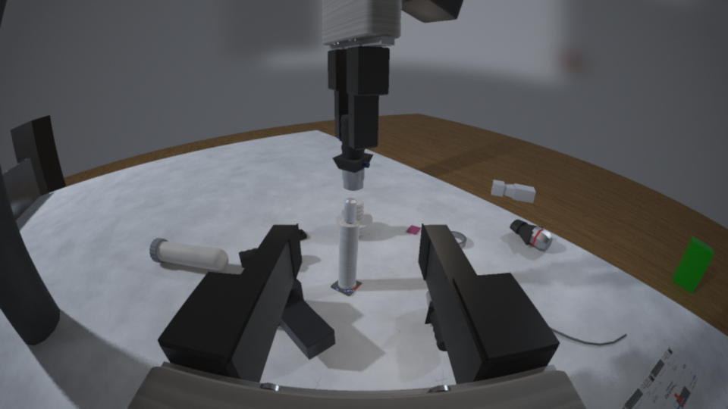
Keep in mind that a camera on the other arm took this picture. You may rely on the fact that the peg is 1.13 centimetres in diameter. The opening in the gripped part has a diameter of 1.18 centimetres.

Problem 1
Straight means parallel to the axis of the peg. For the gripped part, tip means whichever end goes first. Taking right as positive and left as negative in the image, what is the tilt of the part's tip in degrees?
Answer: 3°

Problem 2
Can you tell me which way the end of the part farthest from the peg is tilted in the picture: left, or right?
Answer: Left

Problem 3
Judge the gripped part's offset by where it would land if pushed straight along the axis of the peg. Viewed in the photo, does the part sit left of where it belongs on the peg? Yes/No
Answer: No

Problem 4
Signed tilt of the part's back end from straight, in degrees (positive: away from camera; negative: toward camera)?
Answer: -7°

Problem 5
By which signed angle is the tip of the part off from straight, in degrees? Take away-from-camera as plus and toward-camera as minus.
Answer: +7°

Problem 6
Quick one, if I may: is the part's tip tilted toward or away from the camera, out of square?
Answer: Away
